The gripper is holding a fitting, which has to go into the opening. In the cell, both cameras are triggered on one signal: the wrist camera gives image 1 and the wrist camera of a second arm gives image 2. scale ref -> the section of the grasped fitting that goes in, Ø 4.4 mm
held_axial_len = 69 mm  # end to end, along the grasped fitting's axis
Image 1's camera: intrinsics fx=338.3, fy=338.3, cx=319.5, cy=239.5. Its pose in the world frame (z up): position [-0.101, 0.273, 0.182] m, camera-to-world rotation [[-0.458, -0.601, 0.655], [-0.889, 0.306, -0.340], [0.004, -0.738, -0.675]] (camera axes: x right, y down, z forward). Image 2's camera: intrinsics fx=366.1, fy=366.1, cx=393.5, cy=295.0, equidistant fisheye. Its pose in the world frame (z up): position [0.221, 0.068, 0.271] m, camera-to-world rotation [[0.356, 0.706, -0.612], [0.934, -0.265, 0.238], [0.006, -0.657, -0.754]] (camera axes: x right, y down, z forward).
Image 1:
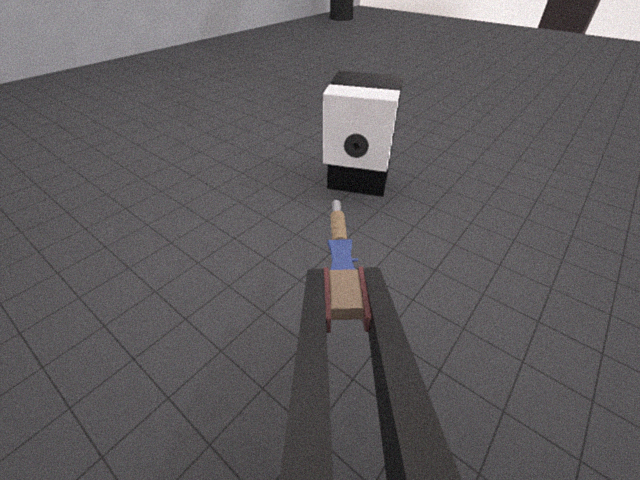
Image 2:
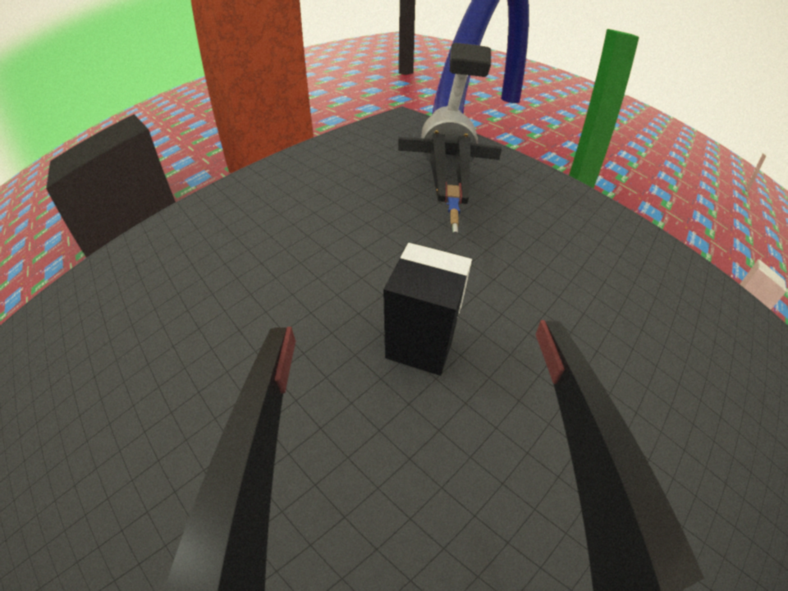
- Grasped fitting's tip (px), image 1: (336, 203)
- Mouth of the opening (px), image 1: (355, 146)
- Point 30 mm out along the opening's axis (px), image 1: (347, 170)
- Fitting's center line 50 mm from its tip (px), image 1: (343, 275)
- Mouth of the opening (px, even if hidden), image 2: (436, 279)
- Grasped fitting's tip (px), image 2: (455, 233)
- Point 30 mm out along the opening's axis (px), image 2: (446, 253)
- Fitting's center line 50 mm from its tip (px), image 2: (453, 199)
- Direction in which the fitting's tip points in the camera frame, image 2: [-0.09, 0.76, -0.64]
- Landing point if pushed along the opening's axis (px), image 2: (435, 281)
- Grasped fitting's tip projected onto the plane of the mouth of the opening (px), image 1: (355, 149)
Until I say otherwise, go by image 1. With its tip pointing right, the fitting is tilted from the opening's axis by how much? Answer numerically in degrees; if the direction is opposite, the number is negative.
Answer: -15
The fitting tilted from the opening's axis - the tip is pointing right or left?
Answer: Left
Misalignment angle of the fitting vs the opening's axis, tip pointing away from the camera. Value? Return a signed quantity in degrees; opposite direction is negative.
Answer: 5
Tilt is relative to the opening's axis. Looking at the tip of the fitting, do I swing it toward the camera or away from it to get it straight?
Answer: Toward
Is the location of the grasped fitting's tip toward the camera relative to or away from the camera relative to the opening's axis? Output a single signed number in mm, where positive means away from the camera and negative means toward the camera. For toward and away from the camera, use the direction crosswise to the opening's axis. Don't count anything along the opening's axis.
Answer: 2
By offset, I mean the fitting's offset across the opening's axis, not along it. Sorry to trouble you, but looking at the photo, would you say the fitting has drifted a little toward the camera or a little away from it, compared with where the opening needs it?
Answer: away
